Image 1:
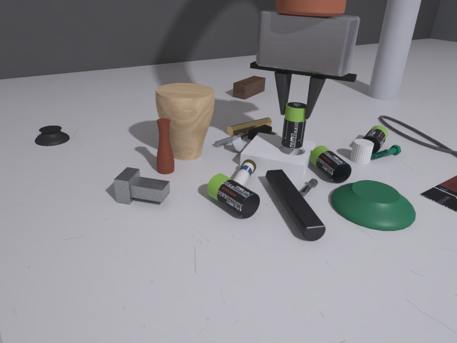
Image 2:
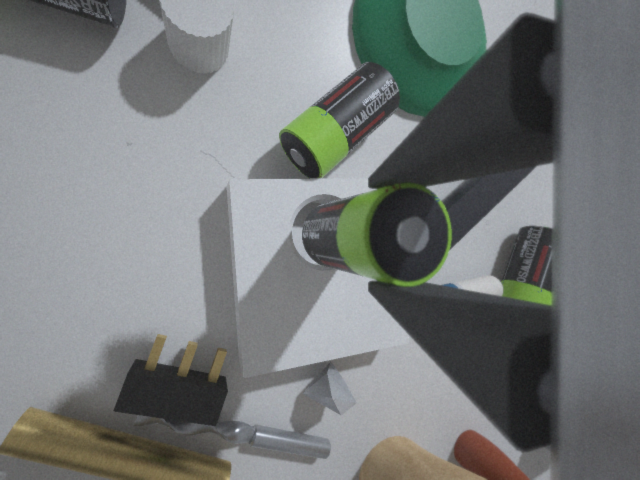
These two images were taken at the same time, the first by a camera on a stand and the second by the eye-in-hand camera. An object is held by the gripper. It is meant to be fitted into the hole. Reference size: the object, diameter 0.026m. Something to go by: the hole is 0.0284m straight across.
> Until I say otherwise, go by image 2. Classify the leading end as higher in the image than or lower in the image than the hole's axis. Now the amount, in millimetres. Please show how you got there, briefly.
Leading end at [332, 234], hole at [325, 232]
Gap along the axis ≈ 6.9 mm
Pushed straight in, it lands at [326, 234]
Its miss has a component of 2.4 px toward the bottom of the picture
Scale that way ≈ 2.37 px/mm
Offset = 2.4 / 2.37 = 1.0 mm
=> Lower, 1.0 mm
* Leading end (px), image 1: [291, 144]
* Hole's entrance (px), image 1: [292, 149]
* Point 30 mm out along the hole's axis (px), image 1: [295, 127]
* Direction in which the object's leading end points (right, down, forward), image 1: [-0.04, 0.89, 0.46]
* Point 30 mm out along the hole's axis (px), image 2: [359, 231]
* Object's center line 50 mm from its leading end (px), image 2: [410, 234]
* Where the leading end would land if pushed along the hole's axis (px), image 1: [291, 149]
